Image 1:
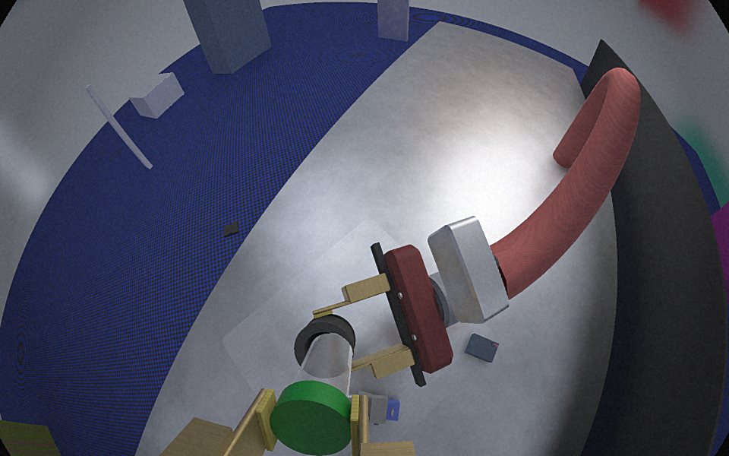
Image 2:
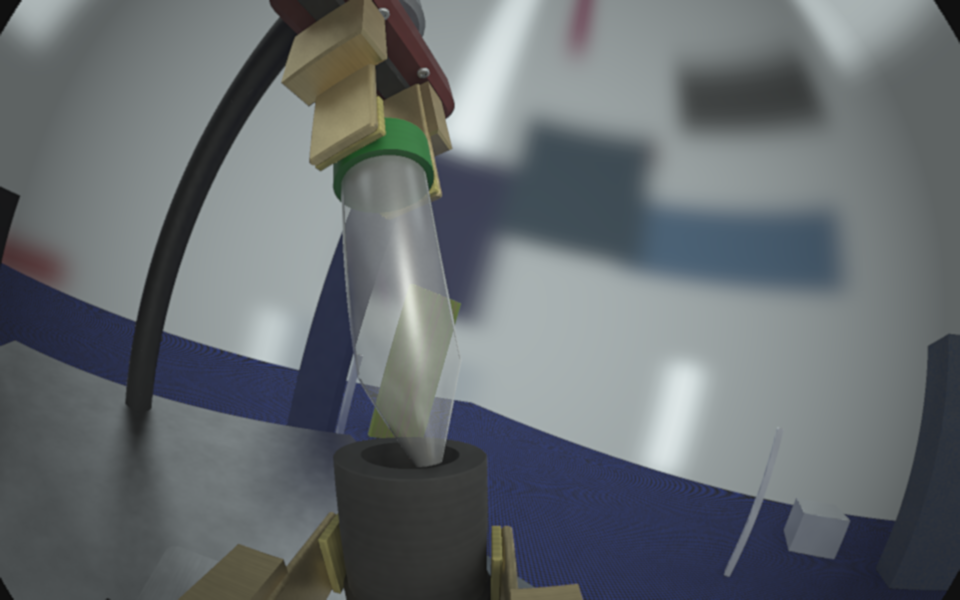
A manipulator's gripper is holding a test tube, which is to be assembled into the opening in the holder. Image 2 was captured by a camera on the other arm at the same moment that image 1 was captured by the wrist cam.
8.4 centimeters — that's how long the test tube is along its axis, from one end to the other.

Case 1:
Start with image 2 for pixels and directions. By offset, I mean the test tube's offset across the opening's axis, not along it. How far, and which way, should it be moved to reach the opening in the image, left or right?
4.3 mm left

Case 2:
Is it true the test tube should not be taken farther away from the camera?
No

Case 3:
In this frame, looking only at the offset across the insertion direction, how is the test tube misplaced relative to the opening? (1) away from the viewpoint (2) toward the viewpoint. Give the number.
2

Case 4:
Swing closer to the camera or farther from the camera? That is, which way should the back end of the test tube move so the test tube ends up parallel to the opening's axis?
Closer

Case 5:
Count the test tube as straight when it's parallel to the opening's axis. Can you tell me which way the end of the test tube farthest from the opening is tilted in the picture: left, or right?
Left

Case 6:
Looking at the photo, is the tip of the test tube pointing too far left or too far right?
It's pointing too far right.
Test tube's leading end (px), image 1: x=335, y=337
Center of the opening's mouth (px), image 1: x=323, y=350
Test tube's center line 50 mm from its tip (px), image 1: x=323, y=380
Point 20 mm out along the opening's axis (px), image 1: x=319, y=358
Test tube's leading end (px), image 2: x=428, y=463
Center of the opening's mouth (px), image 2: x=410, y=453
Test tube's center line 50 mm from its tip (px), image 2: x=391, y=254
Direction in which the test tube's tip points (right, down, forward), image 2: [0.21, 0.94, -0.26]
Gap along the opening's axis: 0.9 mm
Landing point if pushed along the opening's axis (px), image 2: x=428, y=467
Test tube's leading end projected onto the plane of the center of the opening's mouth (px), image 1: x=335, y=337
